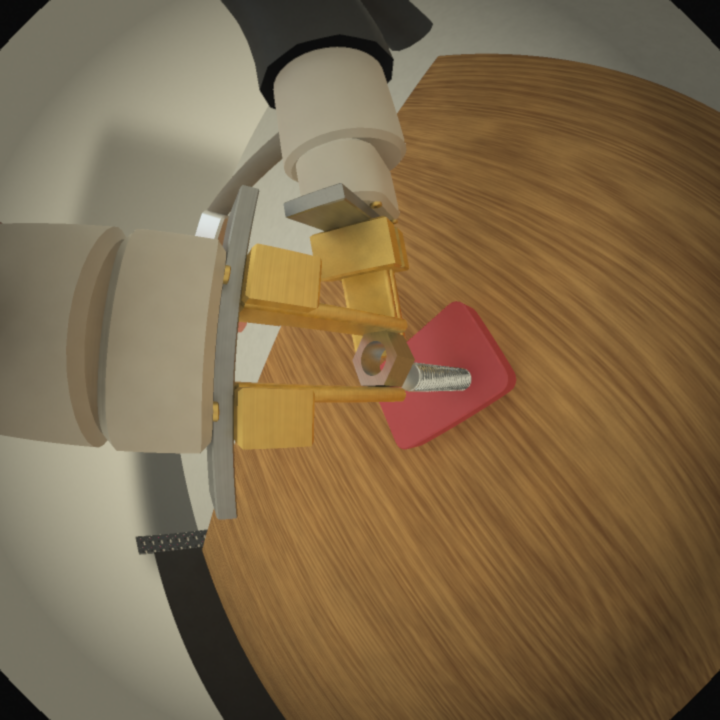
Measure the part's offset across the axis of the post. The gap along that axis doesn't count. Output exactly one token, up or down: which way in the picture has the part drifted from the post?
up

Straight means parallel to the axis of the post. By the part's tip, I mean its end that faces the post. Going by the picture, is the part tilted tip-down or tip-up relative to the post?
tip-down

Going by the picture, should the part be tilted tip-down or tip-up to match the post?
tip-up

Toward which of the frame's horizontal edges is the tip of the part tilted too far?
Toward the bottom edge

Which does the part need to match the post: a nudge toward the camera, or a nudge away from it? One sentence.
It needs a nudge toward the camera.
